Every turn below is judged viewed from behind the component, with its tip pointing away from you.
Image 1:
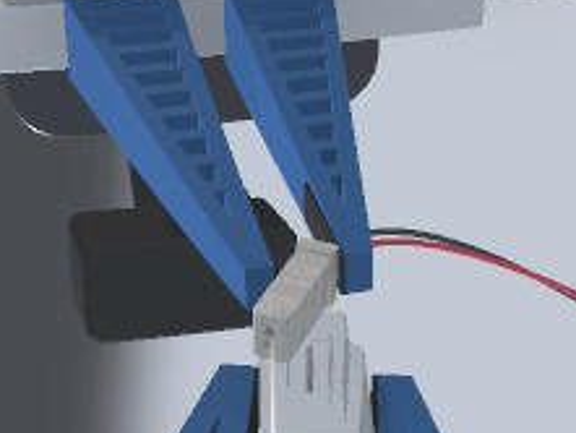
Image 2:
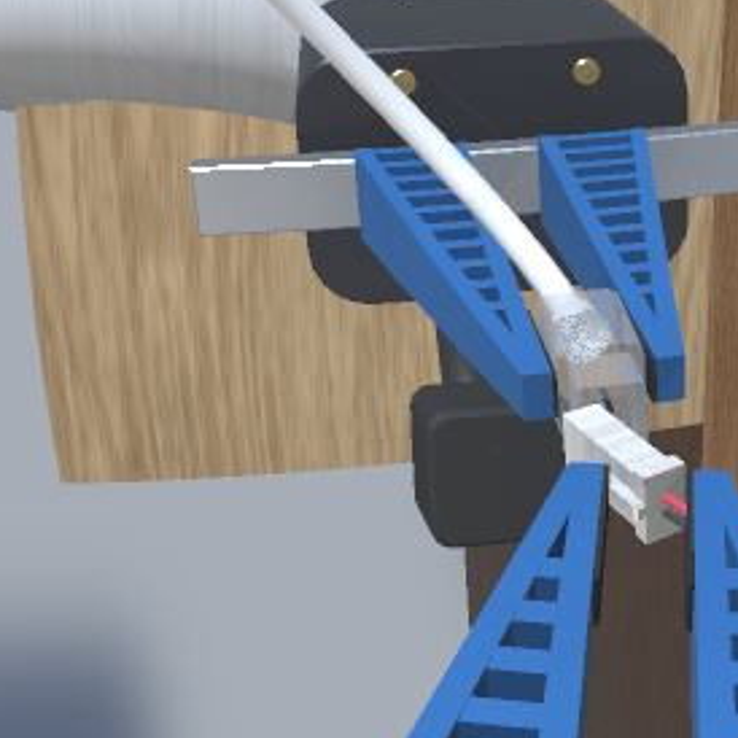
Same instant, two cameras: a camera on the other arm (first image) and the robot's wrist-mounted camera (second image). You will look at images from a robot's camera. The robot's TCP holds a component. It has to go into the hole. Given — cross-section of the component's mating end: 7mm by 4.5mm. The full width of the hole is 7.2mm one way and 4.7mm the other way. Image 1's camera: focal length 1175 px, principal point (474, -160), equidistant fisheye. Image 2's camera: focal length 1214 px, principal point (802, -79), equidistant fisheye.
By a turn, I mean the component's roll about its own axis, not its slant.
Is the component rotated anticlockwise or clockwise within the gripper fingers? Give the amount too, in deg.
anticlockwise, 5°

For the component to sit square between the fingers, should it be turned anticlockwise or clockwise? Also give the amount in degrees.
clockwise, 5°
